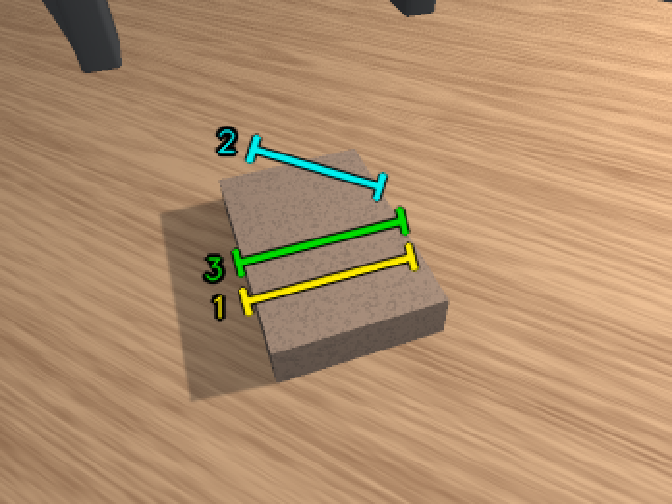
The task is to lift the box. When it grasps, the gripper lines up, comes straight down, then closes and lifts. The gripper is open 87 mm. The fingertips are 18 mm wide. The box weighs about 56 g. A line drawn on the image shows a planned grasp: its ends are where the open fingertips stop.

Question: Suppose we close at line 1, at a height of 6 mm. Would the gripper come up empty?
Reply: No.
